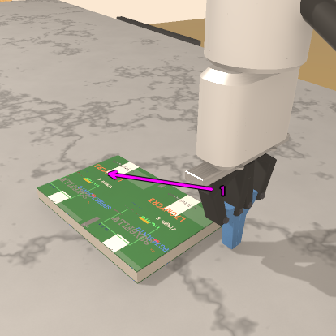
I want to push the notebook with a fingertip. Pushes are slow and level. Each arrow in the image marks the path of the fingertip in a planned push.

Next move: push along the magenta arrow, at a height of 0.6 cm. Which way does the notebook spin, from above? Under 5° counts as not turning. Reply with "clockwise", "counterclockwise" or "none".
counterclockwise
